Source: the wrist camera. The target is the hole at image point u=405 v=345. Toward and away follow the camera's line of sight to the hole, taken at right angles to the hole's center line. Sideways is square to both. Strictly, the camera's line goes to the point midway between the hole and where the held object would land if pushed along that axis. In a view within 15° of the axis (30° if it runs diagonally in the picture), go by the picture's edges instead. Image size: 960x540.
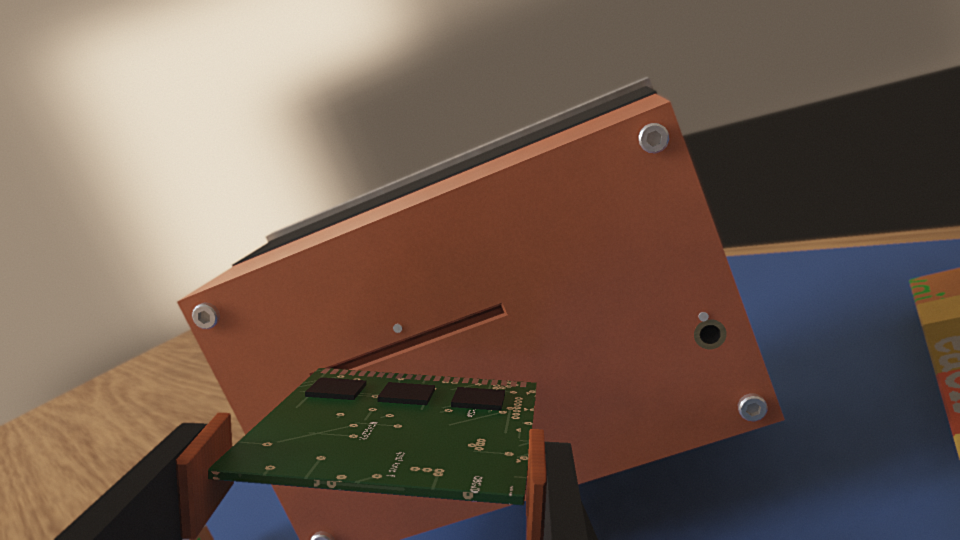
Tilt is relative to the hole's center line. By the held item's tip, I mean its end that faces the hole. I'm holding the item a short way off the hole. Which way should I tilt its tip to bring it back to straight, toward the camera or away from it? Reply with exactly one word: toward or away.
toward
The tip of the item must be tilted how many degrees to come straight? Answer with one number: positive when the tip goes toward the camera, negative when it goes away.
+6°
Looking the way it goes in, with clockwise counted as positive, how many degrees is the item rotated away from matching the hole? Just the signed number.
+24
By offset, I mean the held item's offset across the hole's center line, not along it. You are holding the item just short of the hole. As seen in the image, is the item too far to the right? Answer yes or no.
Yes
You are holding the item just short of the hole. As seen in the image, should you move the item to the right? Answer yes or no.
No
